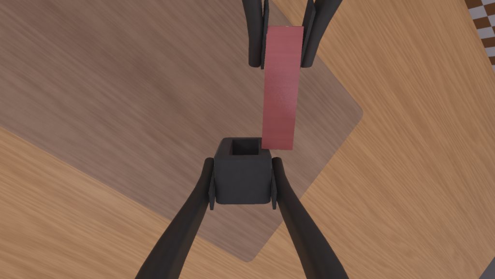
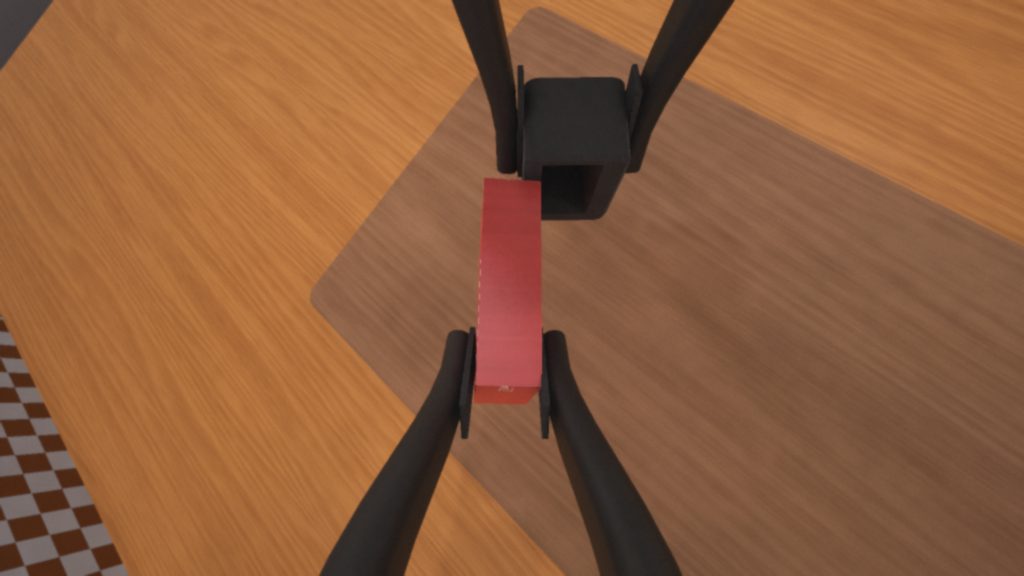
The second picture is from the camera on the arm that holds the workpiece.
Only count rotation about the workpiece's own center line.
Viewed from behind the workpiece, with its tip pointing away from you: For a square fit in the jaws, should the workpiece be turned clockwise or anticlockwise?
anticlockwise
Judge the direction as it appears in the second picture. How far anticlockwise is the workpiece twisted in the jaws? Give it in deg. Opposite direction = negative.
-5
